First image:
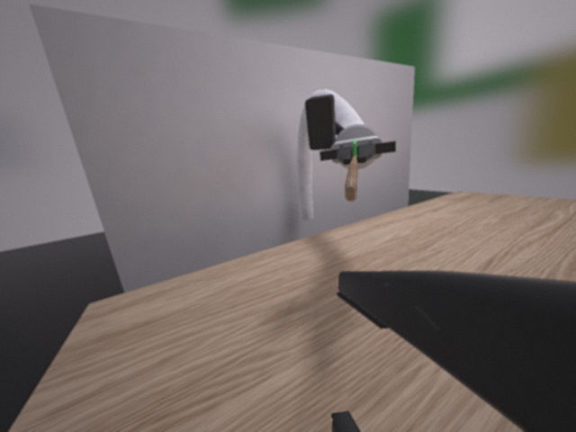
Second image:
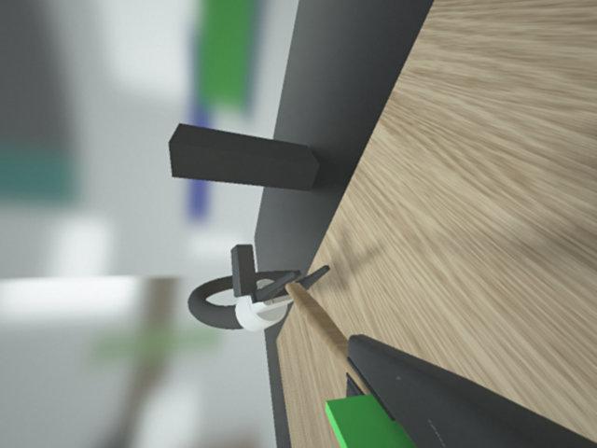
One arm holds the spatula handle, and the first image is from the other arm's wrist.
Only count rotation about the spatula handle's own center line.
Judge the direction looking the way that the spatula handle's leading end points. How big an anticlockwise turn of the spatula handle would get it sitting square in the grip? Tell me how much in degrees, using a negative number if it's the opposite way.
-2
